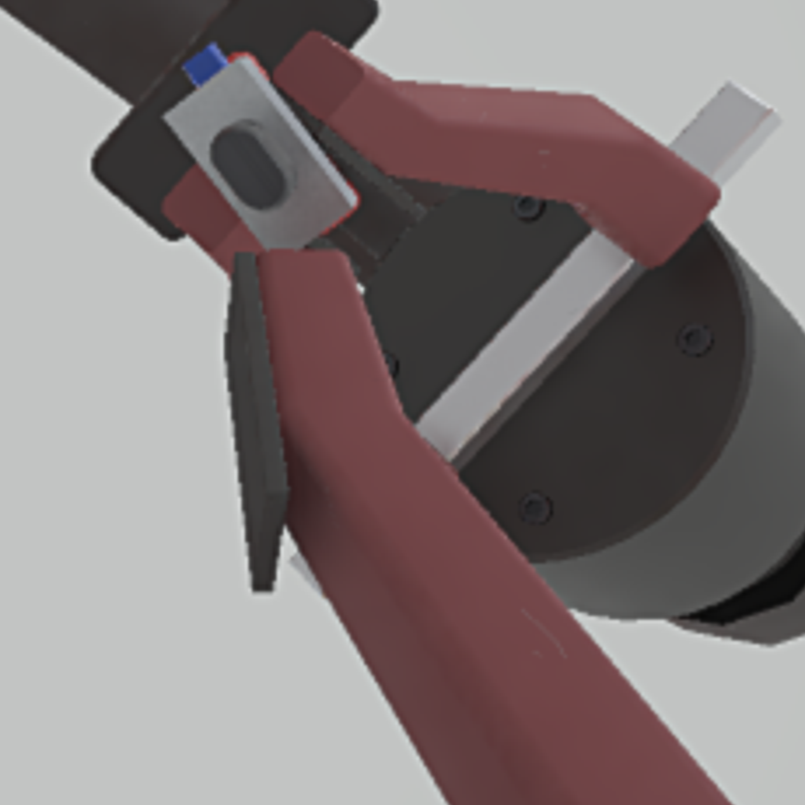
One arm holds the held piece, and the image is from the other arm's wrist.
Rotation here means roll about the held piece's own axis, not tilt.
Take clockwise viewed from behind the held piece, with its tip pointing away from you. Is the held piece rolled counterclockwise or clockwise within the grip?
Counterclockwise
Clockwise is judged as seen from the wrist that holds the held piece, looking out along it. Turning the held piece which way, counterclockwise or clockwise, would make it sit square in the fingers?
Clockwise
